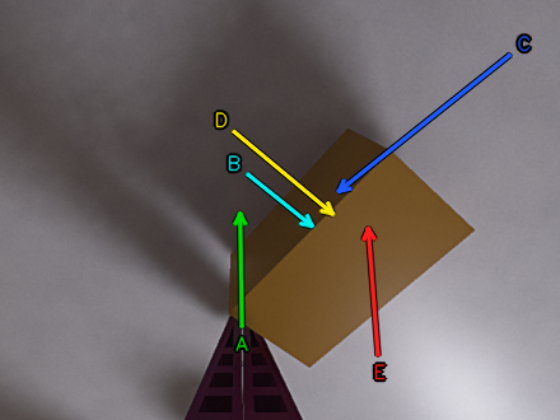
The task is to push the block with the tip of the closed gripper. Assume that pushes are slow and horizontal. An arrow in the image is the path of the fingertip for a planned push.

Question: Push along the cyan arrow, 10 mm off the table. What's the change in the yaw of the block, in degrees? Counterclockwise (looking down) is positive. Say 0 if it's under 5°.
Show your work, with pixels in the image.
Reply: The push goes from (247, 174) to (312, 226).
In the image, it goes mostly right.
The center of mass is at (329, 244). Projected to the push's height, it's at (324, 235).
The push's line passes through the center of mass.
Pushing right, through the center of mass, slides it with almost no turn.
Answer: 0
